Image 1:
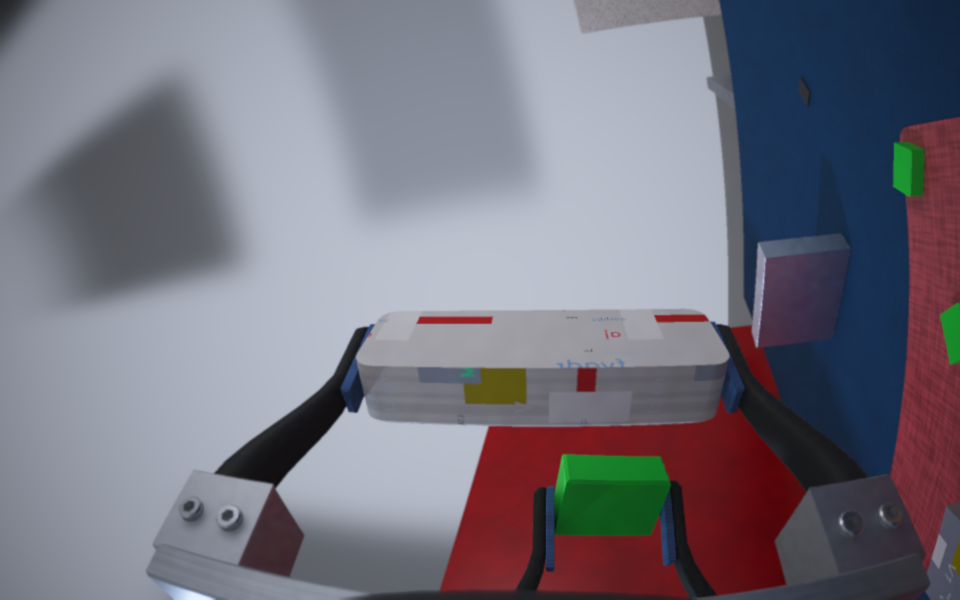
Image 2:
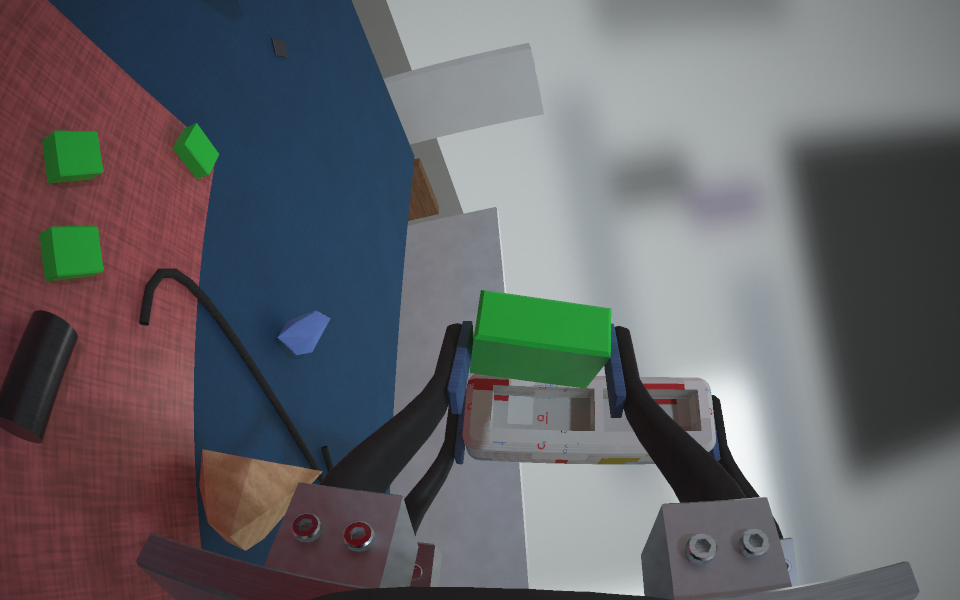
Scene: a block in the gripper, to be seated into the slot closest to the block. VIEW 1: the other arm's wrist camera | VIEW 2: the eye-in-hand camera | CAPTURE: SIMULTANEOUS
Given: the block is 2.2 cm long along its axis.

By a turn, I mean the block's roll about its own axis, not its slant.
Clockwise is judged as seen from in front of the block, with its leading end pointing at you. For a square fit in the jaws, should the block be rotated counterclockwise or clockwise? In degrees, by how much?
clockwise, 3°
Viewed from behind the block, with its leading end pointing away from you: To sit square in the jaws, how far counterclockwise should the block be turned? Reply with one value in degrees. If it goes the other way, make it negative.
3
